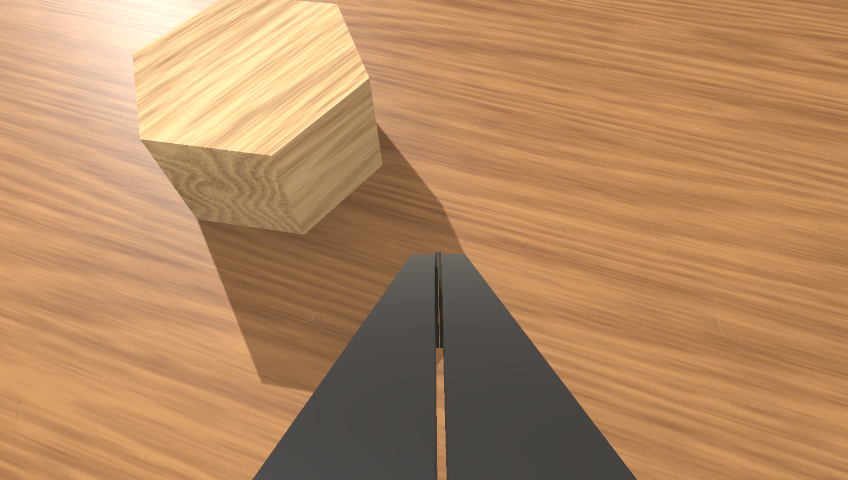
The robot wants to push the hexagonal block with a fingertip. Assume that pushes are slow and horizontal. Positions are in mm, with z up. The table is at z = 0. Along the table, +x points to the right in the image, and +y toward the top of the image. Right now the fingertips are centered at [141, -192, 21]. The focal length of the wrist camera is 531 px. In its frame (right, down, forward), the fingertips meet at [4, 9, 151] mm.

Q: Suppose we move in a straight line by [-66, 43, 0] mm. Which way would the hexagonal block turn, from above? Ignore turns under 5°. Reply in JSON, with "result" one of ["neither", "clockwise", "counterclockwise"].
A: {"result": "clockwise"}

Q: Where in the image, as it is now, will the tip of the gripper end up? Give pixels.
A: [235, 158]

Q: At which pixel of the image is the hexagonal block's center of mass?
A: [265, 112]
